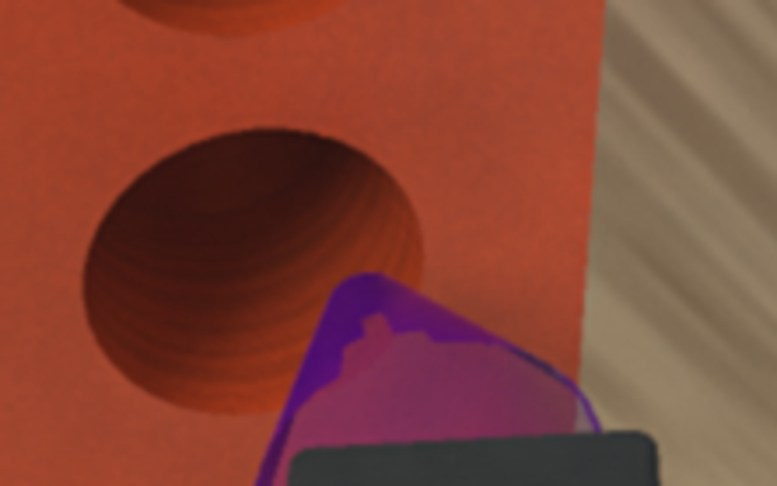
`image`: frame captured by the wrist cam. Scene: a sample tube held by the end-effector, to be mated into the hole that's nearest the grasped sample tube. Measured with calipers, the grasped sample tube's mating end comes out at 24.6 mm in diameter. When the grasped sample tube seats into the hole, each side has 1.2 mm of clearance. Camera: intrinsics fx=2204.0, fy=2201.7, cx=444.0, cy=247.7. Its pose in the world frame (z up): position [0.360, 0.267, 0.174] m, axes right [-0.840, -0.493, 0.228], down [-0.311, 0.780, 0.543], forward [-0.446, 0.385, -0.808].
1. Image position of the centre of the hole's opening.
[256, 277]
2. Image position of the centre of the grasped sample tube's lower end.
[366, 305]
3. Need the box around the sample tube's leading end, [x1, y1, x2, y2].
[326, 272, 405, 338]
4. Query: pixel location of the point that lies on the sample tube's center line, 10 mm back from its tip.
[393, 384]
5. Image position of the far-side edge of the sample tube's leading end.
[375, 336]
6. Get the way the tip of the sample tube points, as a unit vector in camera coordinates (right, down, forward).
[-0.23, -0.54, 0.81]
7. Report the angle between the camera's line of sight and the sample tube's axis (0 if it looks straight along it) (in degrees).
37°
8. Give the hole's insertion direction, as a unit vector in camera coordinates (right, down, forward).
[-0.23, -0.54, 0.81]
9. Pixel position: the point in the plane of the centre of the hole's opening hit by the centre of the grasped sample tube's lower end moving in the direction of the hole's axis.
[348, 256]
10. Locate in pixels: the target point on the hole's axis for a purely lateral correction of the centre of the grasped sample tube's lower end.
[270, 327]
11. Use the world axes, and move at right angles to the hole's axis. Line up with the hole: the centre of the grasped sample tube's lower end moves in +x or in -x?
+x
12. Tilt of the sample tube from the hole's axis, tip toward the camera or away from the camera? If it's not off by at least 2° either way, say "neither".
neither
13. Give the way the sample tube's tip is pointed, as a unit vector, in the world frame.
[0.00, 0.00, -1.00]
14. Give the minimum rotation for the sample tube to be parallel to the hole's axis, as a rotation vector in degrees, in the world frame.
[0, 0, 0]
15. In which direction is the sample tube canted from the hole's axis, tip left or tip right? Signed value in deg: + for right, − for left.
0
